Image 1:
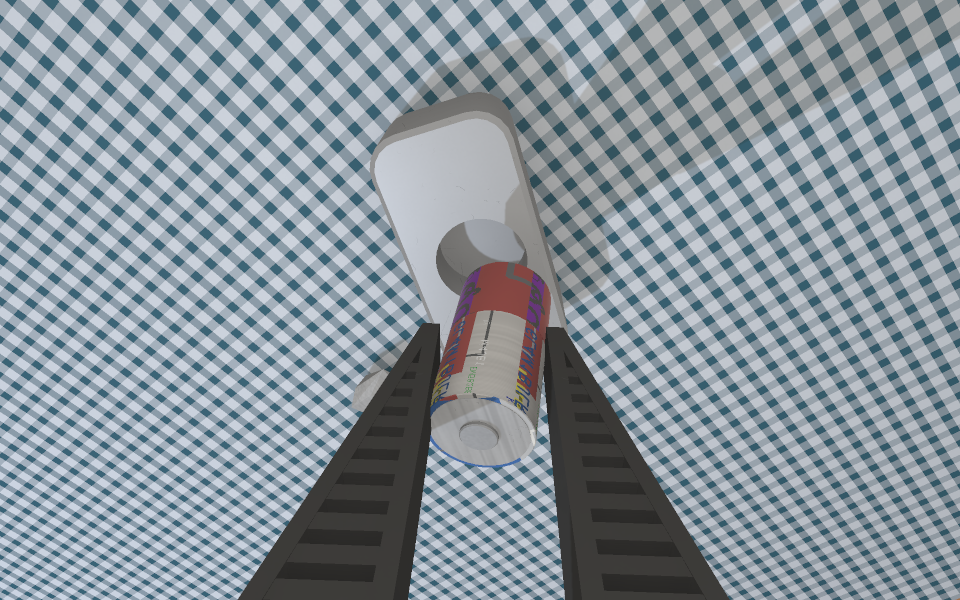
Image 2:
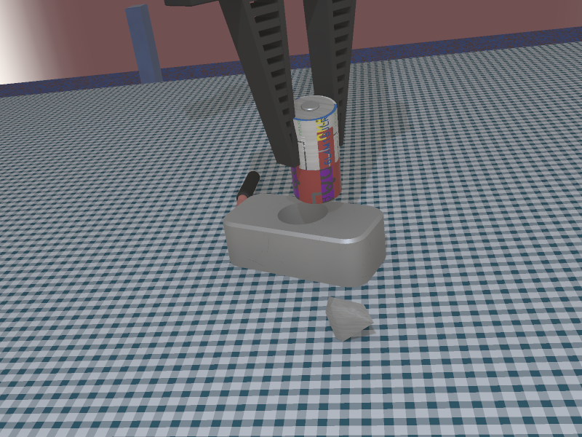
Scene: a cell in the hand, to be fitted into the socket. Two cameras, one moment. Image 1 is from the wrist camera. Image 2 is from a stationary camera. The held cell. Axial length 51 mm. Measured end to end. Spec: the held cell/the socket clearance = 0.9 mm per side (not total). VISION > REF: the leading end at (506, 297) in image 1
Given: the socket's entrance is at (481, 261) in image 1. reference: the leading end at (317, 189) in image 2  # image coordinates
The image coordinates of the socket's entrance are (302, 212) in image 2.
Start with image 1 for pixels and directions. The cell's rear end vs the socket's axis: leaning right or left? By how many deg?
left, 7 degrees
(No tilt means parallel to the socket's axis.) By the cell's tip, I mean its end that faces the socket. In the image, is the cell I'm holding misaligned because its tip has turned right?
Yes
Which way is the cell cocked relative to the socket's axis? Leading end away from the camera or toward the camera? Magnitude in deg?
toward, 9 degrees
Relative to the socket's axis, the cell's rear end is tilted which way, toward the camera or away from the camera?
away
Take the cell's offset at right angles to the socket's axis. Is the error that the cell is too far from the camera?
Yes
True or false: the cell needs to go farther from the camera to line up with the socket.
False
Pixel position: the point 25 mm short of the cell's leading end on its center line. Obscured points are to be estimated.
(494, 357)
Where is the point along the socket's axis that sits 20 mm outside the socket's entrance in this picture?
(479, 293)
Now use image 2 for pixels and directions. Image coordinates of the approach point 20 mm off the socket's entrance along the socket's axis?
(298, 179)
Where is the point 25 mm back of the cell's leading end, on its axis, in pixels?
(314, 150)
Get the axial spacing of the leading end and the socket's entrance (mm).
12.1 mm
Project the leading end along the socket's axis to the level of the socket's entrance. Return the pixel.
(319, 210)
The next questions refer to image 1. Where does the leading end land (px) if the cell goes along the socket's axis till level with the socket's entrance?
(506, 278)
